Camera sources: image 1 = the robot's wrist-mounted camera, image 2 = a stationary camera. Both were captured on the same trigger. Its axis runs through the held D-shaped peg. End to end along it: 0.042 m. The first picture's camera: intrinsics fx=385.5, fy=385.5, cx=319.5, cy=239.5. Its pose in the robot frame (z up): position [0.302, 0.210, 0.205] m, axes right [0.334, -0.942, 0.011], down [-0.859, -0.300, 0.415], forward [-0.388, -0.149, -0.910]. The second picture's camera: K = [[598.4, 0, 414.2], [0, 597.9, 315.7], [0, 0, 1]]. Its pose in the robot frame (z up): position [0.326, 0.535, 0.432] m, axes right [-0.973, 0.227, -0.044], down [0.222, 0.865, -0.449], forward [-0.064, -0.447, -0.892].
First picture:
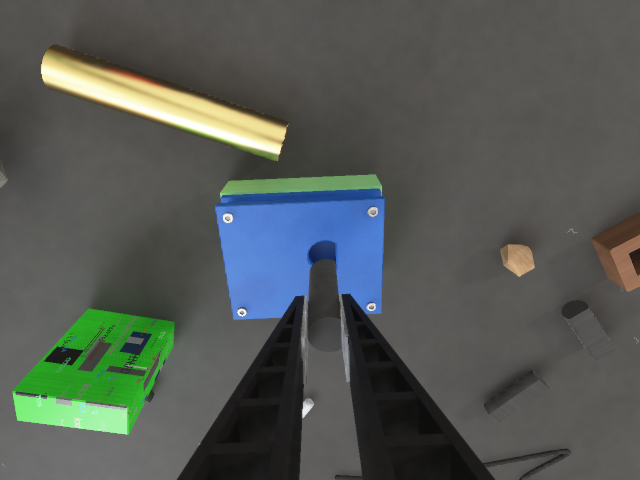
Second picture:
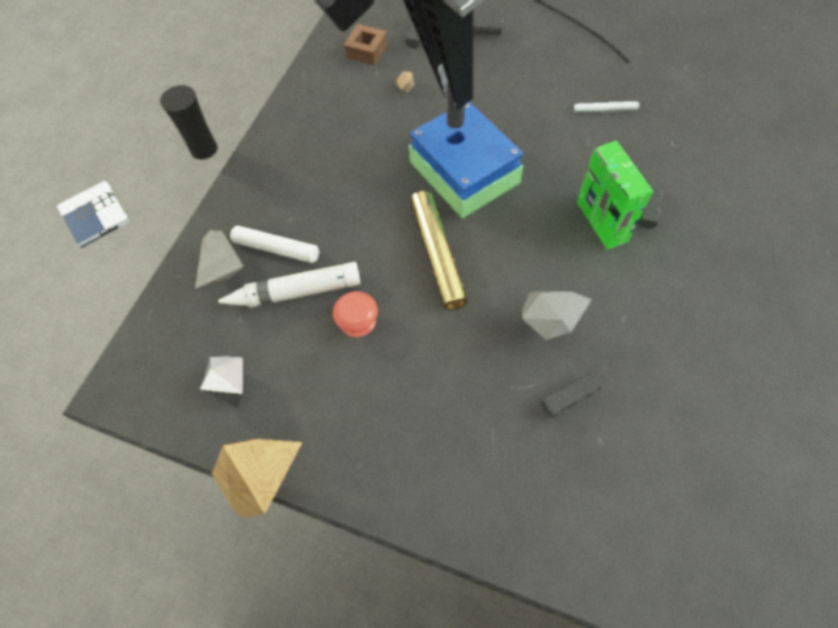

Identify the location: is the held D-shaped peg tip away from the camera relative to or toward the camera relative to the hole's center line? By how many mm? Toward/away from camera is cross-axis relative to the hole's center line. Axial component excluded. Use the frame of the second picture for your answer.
toward, 0.2 mm
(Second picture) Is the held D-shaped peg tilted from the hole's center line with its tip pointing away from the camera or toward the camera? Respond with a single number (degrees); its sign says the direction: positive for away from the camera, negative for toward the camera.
0
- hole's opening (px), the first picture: [325, 256]
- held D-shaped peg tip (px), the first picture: [326, 274]
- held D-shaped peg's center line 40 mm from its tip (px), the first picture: [328, 331]
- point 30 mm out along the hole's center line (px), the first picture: [327, 289]
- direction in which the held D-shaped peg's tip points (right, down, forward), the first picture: [-0.01, -0.42, 0.91]
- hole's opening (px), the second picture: [455, 136]
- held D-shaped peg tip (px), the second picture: [455, 122]
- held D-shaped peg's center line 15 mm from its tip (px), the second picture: [455, 108]
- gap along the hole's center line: 17.2 mm
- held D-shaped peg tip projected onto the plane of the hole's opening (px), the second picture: [455, 137]
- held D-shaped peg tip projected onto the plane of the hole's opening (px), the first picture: [325, 256]
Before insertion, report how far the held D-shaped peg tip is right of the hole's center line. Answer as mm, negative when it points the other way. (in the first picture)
-0.2
